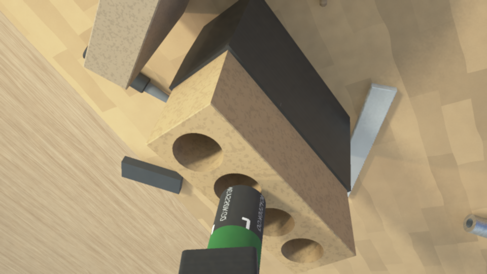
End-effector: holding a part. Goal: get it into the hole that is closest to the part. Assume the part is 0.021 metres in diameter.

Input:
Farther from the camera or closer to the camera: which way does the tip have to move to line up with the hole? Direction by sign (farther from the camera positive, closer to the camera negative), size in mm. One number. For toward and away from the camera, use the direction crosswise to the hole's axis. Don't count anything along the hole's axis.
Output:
-2.1
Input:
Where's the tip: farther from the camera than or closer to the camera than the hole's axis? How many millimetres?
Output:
2.1 mm farther
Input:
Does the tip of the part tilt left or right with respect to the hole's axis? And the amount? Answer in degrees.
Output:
1° right
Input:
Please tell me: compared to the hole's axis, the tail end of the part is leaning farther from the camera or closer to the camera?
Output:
Closer
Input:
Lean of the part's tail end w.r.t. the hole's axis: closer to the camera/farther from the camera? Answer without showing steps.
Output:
Closer
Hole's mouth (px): [237, 190]
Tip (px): [242, 202]
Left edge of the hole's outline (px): [213, 186]
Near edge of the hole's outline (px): [240, 173]
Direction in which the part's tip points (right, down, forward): [0.12, -0.52, 0.85]
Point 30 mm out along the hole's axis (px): [227, 246]
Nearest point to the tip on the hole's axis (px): [236, 198]
